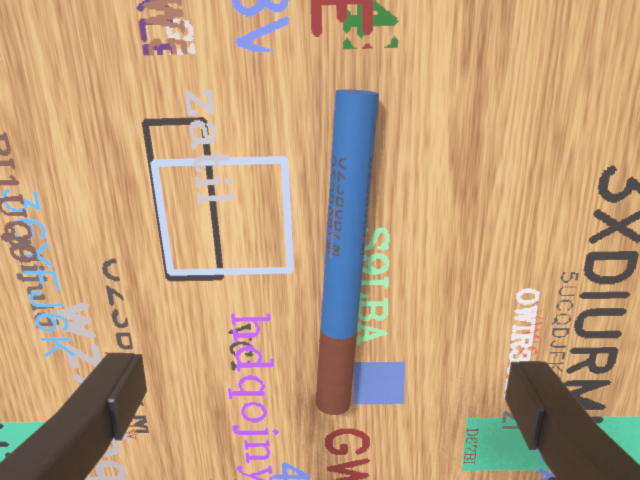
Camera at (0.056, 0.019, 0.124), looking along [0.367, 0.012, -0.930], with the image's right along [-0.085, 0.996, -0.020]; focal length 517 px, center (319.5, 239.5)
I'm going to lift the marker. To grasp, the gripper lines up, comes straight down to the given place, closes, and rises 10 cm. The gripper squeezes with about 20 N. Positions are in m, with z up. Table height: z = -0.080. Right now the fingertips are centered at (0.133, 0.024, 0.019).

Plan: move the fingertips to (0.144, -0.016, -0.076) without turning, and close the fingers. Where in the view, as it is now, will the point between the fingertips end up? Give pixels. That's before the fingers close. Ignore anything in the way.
(229, 252)

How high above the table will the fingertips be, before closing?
0.004 m

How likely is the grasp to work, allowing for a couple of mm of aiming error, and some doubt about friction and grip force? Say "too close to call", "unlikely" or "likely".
unlikely

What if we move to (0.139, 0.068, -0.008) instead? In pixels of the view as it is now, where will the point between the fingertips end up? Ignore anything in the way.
(470, 348)

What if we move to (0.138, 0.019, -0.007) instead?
(305, 336)

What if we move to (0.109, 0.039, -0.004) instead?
(390, 253)

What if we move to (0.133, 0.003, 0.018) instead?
(236, 366)
